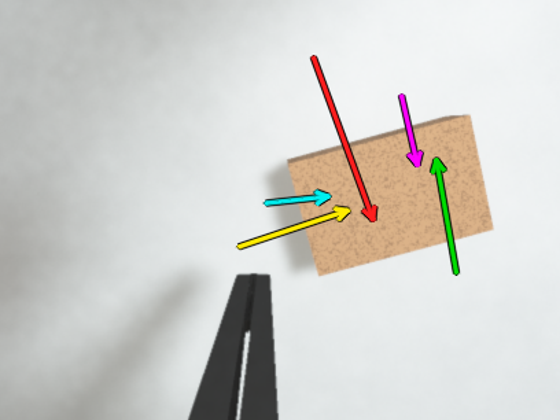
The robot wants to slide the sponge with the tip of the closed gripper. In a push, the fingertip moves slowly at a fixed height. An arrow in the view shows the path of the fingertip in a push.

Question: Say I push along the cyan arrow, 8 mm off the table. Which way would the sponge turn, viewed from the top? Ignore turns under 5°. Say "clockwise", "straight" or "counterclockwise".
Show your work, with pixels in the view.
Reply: The push goes from [266, 203] to [328, 196].
In the view, it goes mostly right.
The center of mass is at [385, 192].
The push's line passes through the center of mass.
Pushing right, through the center of mass, slides it with almost no turn.
Answer: straight
